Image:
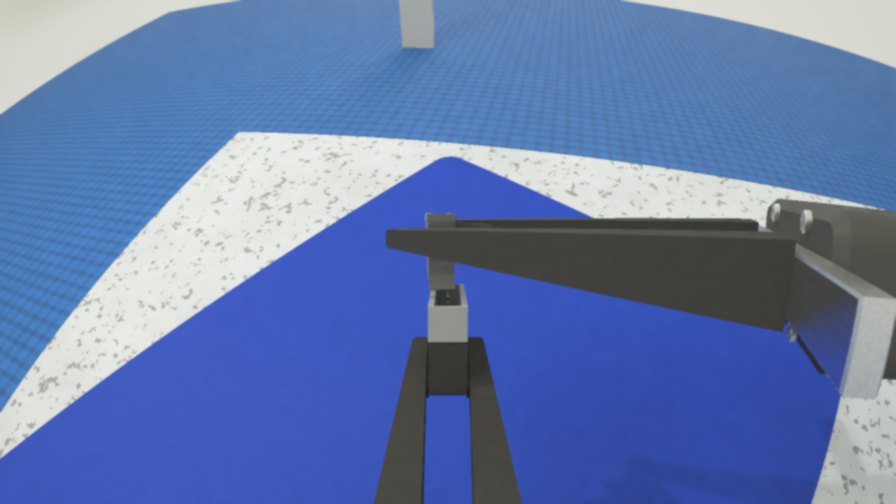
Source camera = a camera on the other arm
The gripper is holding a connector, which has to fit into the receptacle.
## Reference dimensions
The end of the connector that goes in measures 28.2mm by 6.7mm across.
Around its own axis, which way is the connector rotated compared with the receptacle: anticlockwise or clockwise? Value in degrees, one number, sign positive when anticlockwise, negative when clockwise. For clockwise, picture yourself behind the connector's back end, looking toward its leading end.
+3.5
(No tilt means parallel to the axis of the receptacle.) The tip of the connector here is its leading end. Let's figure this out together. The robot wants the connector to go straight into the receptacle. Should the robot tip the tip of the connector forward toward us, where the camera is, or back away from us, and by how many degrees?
Back away from us, 2.3 degrees.
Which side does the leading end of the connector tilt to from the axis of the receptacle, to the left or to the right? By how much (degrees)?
Right, 1.3 degrees
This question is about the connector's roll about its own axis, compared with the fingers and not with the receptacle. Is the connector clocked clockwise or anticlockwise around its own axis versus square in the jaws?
Anticlockwise
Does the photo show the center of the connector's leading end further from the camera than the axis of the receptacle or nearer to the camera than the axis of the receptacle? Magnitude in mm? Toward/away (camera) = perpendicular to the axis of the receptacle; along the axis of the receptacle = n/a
Further, 7 mm
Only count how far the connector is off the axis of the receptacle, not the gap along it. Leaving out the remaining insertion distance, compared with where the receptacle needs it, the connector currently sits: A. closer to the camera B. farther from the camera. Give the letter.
B
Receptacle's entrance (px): x=447, y=294
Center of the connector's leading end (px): x=439, y=282
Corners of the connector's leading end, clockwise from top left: x=427, y=276, x=448, y=276, x=454, y=289, x=429, y=290
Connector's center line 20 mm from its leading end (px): x=438, y=213
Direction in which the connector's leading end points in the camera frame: [0.02, 1.00, 0.08]
